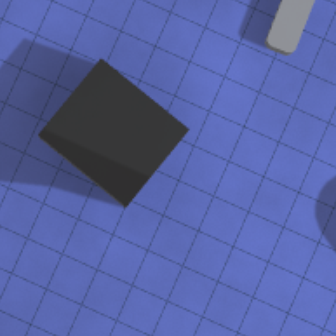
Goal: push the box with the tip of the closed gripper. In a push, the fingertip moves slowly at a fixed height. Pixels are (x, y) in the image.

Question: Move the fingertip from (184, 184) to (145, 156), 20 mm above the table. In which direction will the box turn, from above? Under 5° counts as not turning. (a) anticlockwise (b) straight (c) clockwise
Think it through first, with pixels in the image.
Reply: In the image, it goes mostly left.
The center of mass is at (113, 134).
The push's line passes through the center of mass.
Pushing left, through the center of mass, slides it with almost no turn.
Answer: b
